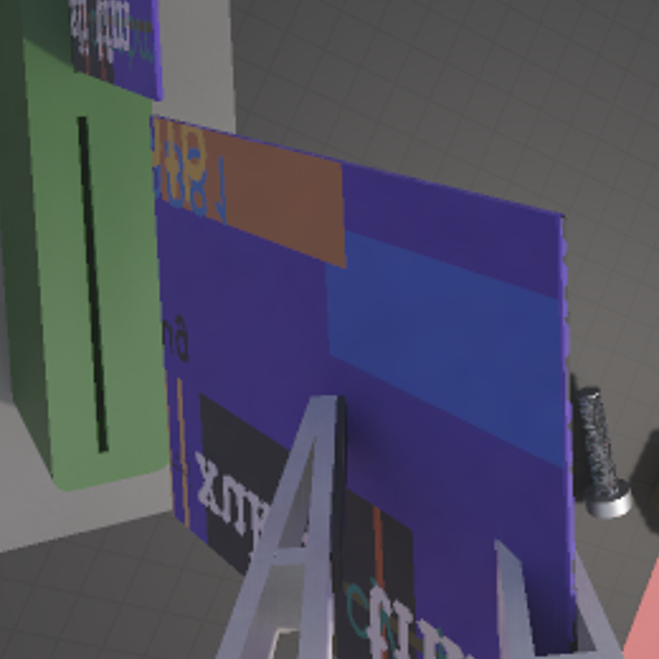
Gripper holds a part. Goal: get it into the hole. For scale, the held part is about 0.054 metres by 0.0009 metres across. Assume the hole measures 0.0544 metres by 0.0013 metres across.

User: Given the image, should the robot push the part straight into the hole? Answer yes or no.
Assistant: No. Tilt the part's tail end 7° to the left, pivoting on its tip. Move the part 1.5 mm to the left and 4.4 mm toward the bottom of the picture. Then push it straight in.
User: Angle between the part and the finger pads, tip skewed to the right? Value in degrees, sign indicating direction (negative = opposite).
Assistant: -31
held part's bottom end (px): (164, 317)
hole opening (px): (92, 286)
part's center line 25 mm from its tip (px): (244, 363)
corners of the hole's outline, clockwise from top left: (78, 123), (86, 122), (107, 444), (98, 446)
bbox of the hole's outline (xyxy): [78, 122, 107, 446]
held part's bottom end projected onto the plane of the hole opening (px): (101, 257)
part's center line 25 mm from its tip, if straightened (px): (217, 368)
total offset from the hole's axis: 4.7 mm
